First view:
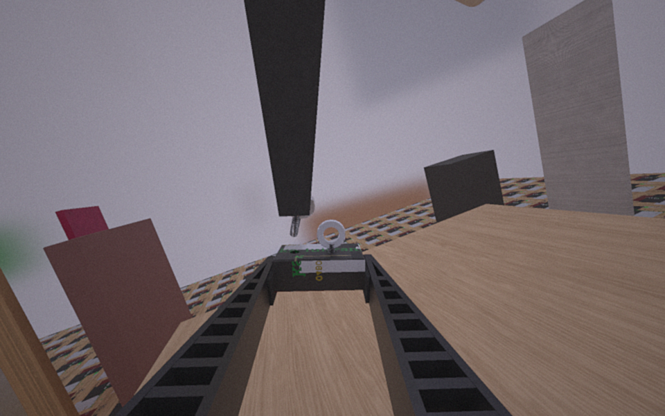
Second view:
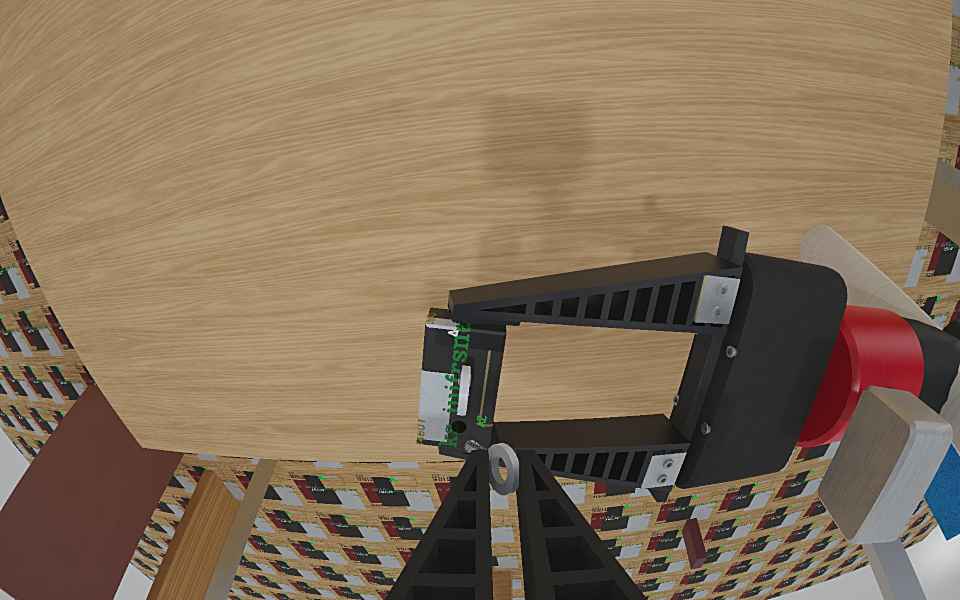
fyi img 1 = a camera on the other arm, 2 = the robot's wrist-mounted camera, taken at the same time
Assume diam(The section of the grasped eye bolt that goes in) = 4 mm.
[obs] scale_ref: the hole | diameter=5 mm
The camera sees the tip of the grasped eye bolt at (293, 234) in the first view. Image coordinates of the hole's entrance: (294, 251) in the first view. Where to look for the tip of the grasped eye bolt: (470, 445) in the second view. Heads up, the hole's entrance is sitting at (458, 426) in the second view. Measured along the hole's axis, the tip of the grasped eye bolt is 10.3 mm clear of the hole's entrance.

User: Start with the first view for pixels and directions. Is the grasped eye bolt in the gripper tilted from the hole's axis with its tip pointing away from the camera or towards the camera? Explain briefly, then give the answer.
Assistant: If it were straight, the grasped eye bolt would be seen about 75° from end-on
It's seen about 45° from end-on
Its tail end leans 75 - 45 = 30° towards the camera, so its tip points away from the camera
Answer: away

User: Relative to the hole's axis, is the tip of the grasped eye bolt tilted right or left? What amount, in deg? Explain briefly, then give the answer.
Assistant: Tip at (293, 234)
10 mm back along its center line: (296, 219)
If it were straight, that would be at (292, 214)
The difference has a component of 3.3 px right
At about 2.13 px/mm, that's 3.3 / 2.13 = 1.5 mm
Its tail end leans asin(1.5 / 10) = 9° that way, so its tip points left
Answer: 9° left

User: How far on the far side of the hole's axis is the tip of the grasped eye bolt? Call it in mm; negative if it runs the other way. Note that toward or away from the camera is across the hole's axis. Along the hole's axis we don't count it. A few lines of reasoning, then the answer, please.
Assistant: The first view: tip at (293, 234), hole at (294, 251)
The second view: tip at (470, 445), hole at (458, 426)
Let g be the gap along the axis, d the offset away from the first view's camera, and s the offset to the right in the first view
s ≈ -0.3 mm
In the first view it looks 8.5 mm out along the axis: 0.95 g + 0.32 d = 8.5
In the second view it looks 3.8 mm across the axis (right is positive): -0.99 d - 0.1 s = 3.8
Solving: g = 10.2 mm, d = -3.8 mm
Answer: -3.8
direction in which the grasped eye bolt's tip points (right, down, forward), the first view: [-0.22, 0.77, 0.60]
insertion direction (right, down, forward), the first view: [0.01, 0.99, 0.16]
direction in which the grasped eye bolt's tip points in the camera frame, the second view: [-0.50, -0.10, 0.86]
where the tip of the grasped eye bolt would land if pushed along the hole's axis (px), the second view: (470, 427)
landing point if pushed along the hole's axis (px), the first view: (294, 254)
